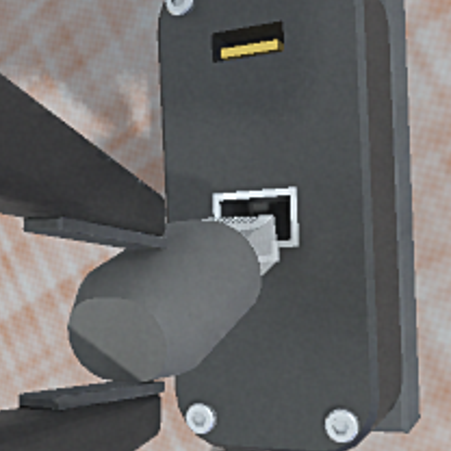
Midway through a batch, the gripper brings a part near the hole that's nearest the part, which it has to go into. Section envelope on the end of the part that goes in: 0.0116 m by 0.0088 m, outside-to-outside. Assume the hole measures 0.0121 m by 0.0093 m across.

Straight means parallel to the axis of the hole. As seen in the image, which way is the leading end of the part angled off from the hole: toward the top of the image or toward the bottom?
top
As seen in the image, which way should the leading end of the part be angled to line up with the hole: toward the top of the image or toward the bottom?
bottom
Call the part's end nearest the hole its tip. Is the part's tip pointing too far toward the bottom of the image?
No
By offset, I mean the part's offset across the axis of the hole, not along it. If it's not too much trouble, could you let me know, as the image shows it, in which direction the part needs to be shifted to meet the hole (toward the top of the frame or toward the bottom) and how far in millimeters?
Toward the top of the frame, 2.8 mm
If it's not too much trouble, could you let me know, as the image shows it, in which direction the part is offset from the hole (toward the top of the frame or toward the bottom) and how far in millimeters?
Toward the bottom of the frame, 2.8 mm
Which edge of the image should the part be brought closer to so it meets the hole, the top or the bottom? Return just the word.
top
